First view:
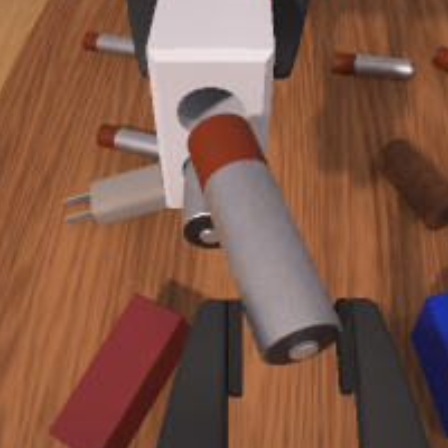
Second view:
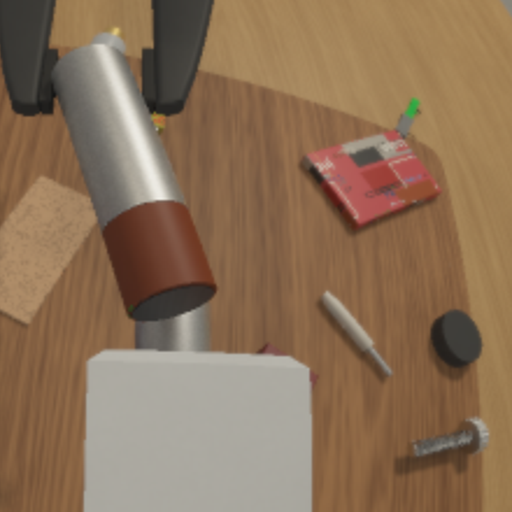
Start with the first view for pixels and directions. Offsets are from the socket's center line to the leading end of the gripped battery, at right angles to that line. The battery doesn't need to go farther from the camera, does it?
Yes, it does.

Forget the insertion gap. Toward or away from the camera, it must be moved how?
Away from the camera

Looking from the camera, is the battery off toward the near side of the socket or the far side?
Near side

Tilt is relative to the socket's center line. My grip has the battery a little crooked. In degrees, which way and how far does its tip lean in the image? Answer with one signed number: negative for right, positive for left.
17°

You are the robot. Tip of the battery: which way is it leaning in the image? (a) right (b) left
b

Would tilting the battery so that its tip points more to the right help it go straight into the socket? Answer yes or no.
yes

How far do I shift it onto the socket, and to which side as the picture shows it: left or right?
2 mm to the left

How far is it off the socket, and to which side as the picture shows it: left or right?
2 mm to the right

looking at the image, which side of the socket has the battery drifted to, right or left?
right
